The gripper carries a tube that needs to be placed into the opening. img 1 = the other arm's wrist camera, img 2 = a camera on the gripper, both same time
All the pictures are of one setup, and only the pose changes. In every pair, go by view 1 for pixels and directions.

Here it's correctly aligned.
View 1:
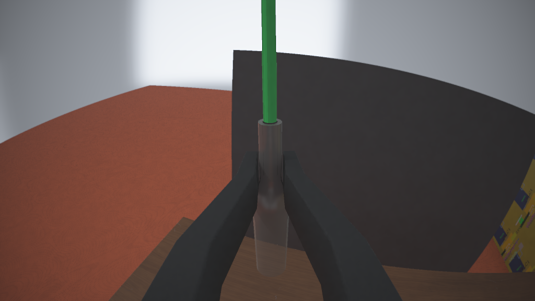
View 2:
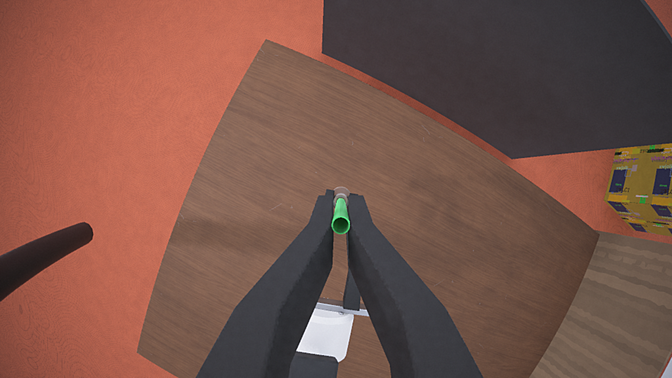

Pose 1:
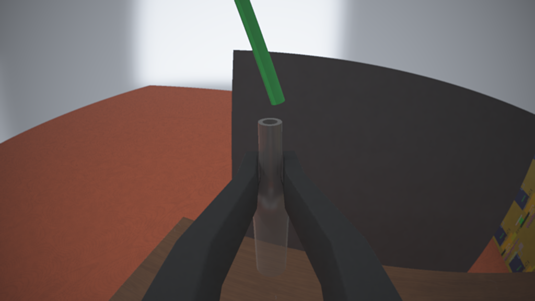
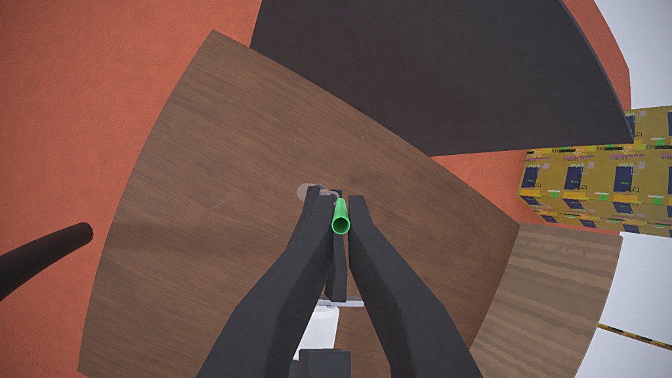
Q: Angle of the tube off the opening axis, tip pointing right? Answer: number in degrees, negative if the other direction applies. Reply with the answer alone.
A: 18
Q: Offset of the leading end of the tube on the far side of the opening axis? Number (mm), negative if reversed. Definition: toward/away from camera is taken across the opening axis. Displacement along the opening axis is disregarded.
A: -1.8
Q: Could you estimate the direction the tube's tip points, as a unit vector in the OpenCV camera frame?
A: [0.32, 0.83, 0.45]

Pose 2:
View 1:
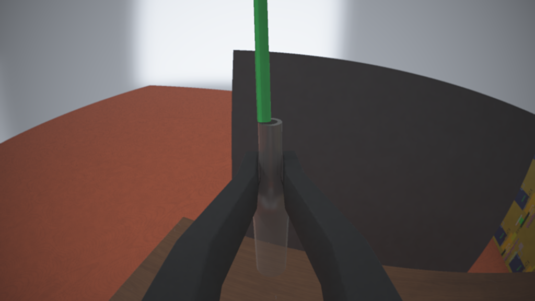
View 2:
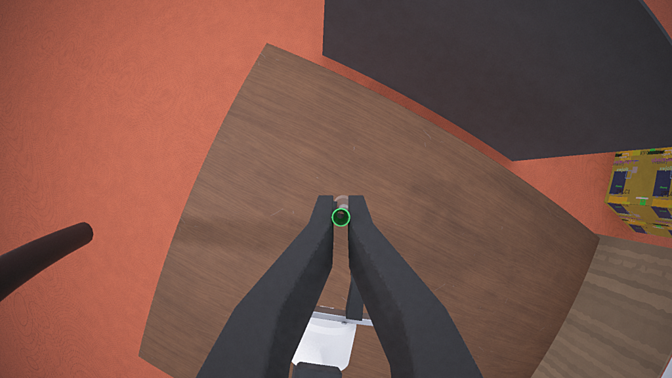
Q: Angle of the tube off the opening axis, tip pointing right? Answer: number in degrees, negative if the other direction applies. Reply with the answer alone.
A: 1
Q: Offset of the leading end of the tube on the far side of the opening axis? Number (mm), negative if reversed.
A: -0.5
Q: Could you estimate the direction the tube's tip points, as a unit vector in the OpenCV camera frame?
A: [0.03, 0.94, 0.35]

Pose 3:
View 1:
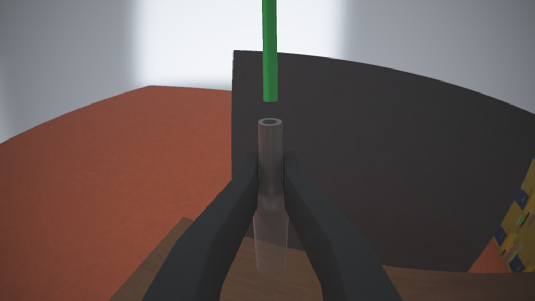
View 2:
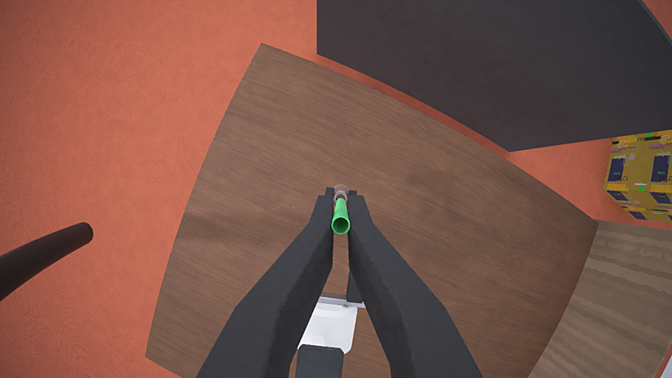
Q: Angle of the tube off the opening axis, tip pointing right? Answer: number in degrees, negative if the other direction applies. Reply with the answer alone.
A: 0
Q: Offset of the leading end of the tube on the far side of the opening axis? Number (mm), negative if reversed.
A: -1.9
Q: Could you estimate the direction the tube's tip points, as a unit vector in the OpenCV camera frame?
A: [0.02, 0.90, 0.44]

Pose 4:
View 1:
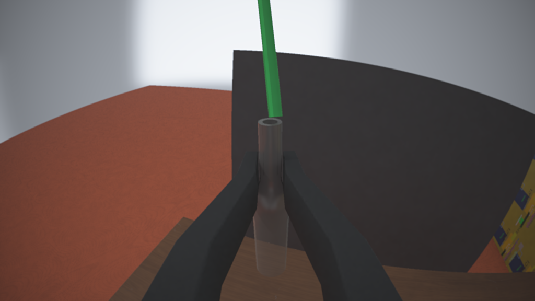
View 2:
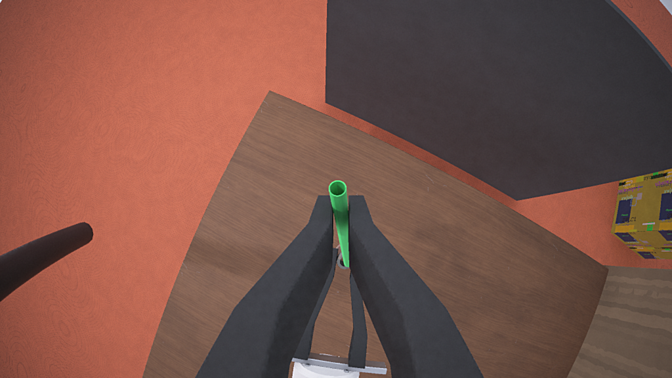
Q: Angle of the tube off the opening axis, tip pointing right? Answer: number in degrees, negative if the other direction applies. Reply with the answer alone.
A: 5
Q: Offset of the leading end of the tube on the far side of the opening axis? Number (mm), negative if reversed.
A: -0.2
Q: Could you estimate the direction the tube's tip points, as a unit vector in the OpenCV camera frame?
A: [0.09, 0.99, 0.14]
